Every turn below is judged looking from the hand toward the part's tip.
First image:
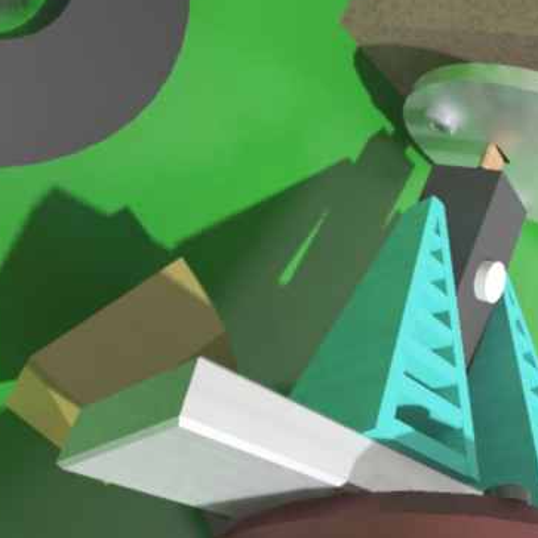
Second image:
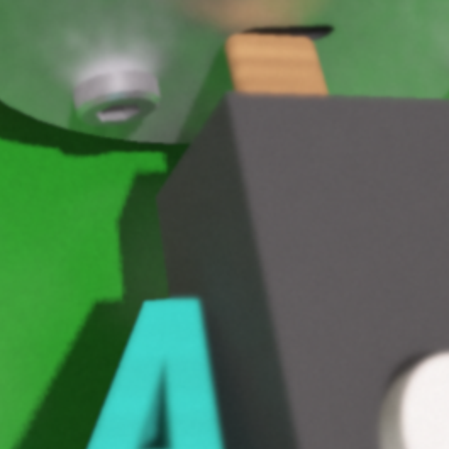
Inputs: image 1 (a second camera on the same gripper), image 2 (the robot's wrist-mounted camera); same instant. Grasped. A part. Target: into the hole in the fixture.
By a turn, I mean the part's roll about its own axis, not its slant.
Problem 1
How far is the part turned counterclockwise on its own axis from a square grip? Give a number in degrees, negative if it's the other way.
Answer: -15
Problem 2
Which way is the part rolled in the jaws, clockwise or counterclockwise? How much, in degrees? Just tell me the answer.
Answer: Clockwise, 15 deg
